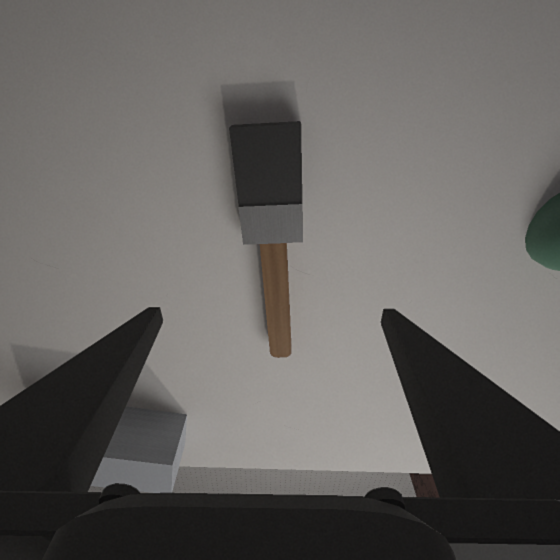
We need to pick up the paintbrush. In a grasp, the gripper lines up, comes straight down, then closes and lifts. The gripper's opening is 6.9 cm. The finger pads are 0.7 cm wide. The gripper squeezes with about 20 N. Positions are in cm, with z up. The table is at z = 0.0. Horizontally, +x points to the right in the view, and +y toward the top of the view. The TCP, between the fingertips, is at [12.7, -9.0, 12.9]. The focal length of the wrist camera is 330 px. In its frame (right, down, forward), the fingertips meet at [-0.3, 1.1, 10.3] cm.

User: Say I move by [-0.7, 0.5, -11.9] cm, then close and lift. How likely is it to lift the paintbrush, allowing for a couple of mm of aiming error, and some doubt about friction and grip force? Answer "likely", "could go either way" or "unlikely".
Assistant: could go either way

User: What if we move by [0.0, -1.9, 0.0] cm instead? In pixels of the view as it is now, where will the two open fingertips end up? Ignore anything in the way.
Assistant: [172, 356] and [372, 358]

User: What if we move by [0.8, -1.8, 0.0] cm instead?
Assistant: [195, 354] and [397, 356]

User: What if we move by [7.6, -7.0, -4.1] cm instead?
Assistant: [354, 372] and [485, 373]

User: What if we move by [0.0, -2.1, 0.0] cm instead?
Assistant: [173, 361] and [371, 363]

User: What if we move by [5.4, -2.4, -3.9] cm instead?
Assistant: [318, 304] and [472, 305]
